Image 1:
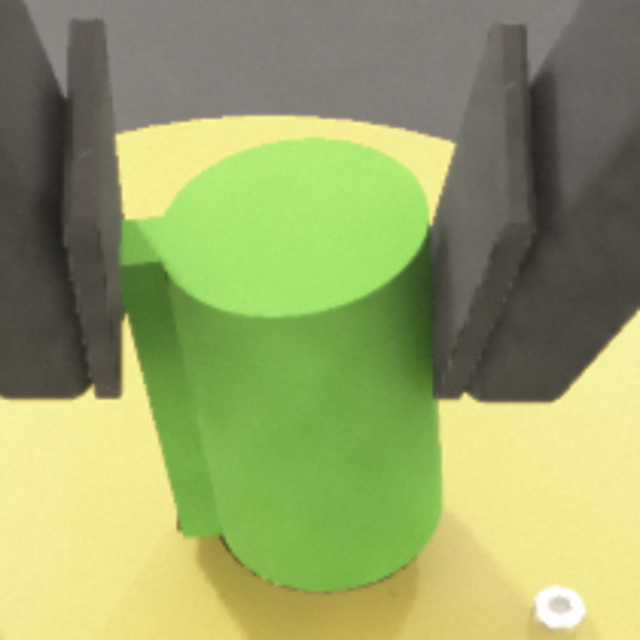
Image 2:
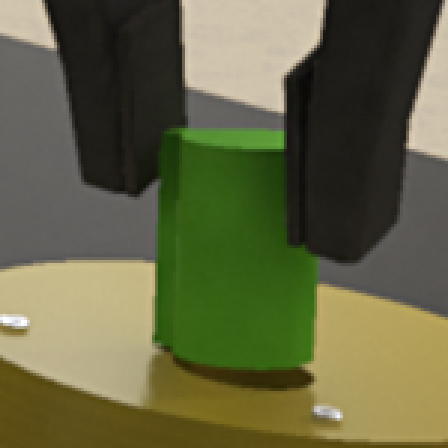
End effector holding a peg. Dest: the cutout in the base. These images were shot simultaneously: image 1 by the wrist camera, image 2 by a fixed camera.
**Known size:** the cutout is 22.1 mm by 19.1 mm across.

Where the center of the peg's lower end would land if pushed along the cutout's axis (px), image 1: (329, 521)
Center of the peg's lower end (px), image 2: (242, 354)
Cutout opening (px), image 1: (323, 505)
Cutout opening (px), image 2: (243, 368)
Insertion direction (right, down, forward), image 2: [-0.10, 0.97, 0.21]
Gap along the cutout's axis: 2 mm
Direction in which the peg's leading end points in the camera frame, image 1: [0.15, 0.60, 0.79]
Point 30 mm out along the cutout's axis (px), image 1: (331, 225)
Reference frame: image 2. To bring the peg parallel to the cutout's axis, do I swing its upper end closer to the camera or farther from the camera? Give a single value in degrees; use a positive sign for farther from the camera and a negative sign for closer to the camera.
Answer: -3
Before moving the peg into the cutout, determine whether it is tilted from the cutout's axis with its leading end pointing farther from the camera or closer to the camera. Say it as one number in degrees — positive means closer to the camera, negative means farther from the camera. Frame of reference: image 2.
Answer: 3
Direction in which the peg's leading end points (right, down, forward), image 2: [-0.02, 0.99, 0.14]
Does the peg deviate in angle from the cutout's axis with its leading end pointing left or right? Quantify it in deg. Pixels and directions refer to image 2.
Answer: 6 degrees right
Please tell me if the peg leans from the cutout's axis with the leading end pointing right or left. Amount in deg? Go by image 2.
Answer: 6 degrees right
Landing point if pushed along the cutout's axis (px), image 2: (240, 371)
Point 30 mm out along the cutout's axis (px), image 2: (275, 154)
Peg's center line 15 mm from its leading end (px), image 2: (247, 245)
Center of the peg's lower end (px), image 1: (330, 502)
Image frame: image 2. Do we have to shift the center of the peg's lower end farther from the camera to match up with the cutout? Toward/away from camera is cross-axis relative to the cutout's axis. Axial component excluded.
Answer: Yes
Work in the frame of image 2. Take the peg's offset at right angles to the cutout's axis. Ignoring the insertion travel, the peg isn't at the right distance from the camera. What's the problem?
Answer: It's too close to the camera.
